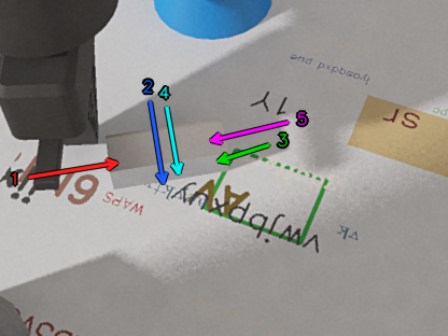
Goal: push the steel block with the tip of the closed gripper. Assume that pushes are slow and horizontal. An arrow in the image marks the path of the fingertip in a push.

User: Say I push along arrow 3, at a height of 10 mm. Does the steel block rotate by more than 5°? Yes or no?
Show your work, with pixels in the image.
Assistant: The push goes from (268, 145) to (218, 160).
In the image, it goes mostly left.
The center of mass is at (167, 153).
The push's line passes below the center of mass.
Pushing left, below the center of mass, turns it clockwise.
Answer: Yes
